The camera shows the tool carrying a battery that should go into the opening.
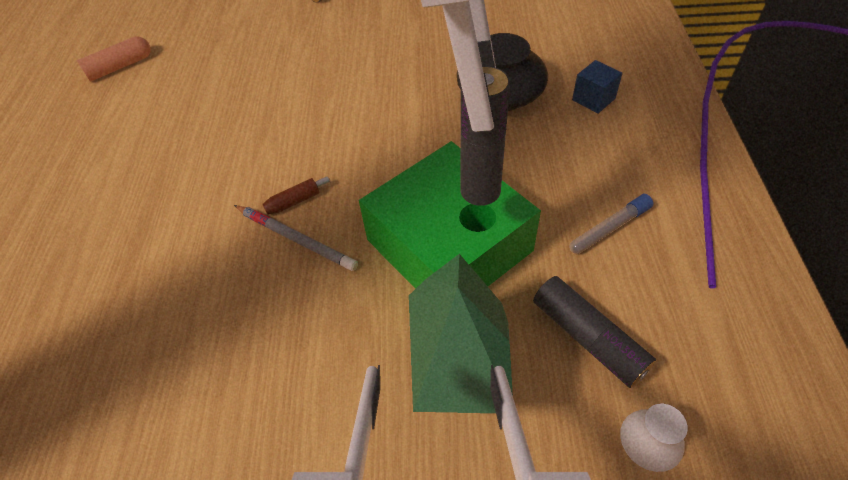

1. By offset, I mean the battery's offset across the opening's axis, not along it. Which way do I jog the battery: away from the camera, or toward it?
away
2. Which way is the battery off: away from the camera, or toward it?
toward
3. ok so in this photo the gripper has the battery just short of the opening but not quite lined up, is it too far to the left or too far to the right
too far to the right
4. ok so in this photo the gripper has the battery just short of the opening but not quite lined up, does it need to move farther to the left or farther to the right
farther to the left
